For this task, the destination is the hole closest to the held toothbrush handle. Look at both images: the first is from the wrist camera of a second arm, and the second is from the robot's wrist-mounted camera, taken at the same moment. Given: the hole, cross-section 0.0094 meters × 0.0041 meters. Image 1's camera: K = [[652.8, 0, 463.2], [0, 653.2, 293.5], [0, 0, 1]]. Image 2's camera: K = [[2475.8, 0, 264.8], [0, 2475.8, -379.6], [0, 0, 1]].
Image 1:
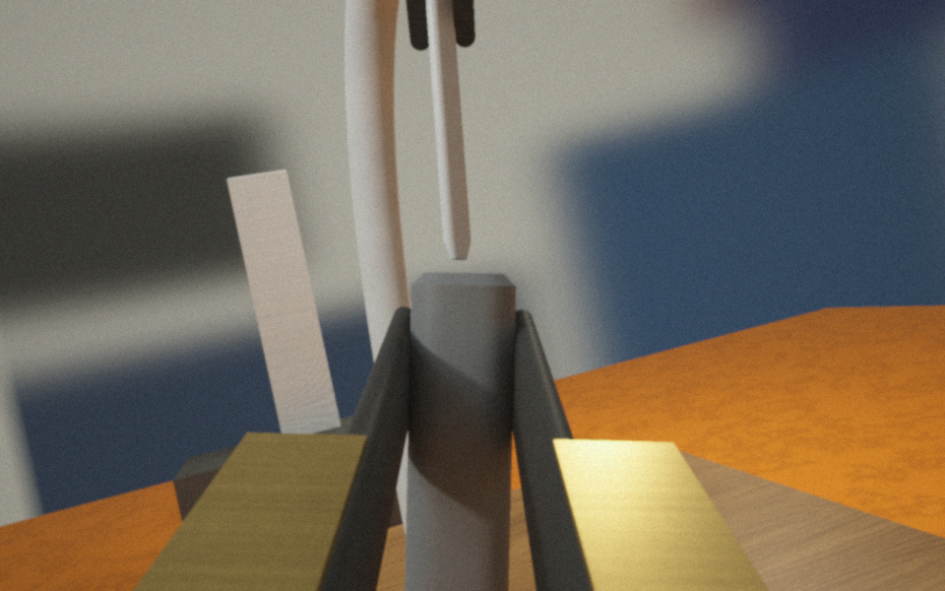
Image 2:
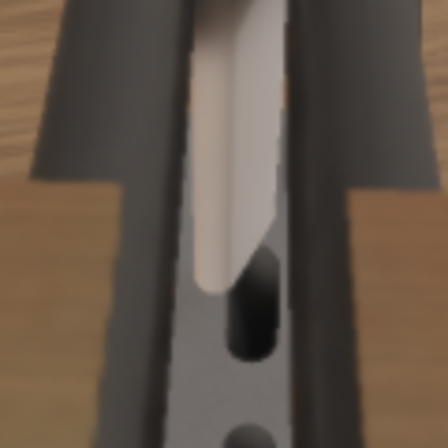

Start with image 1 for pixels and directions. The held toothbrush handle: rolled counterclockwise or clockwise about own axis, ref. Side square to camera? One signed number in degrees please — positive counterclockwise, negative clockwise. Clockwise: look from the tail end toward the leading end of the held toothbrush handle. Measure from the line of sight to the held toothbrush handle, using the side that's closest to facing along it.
-31
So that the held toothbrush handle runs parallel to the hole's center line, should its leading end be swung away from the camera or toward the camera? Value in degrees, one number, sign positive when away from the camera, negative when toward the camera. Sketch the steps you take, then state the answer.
Leading end at (458, 259)
50 mm back along its center line: (441, 26)
If it were straight, that would be at (464, 18)
The difference has a component of 6.7 px away from the camera
At about 1.89 px/mm, that's 6.7 / 1.89 = 3.5 mm
Its tail end leans asin(3.5 / 50) = 4° that way, so its leading end points toward the camera
=> 4
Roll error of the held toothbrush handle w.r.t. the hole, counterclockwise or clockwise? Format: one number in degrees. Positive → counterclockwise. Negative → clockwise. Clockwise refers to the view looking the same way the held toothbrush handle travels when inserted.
-30
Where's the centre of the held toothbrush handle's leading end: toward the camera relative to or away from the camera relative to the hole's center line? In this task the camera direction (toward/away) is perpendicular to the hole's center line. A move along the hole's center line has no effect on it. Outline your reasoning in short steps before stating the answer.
Image 1: leading end at (458, 259), hole at (452, 273)
Image 2: leading end at (233, 260), hole at (252, 302)
Let g be the gap along the axis, d the offset away from image 1's camera, and s the offset to the right in image 1
s ≈ 1.2 mm
In image 1 it looks 3.1 mm out along the axis: 1.0 g - 0.01 d = 3.1
In image 2 it looks 3.2 mm out along the axis: 0.38 g - 0.9 d + 0.19 s = 3.2
Solving: g = 3.1 mm, d = -2.0 mm
=> toward
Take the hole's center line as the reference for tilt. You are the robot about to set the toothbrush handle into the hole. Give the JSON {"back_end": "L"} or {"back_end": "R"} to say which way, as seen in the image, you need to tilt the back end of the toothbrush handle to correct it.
{"back_end": "R"}
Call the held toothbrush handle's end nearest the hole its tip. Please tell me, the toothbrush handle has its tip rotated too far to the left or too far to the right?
Too far to the right.
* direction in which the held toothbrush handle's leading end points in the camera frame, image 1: [0.07, 1.00, -0.05]
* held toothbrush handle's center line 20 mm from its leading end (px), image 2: (236, 164)
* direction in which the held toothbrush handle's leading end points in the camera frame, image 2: [-0.02, 0.55, 0.84]
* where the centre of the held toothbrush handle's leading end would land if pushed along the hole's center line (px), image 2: (237, 276)
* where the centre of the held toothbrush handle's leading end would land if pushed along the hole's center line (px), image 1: (458, 273)
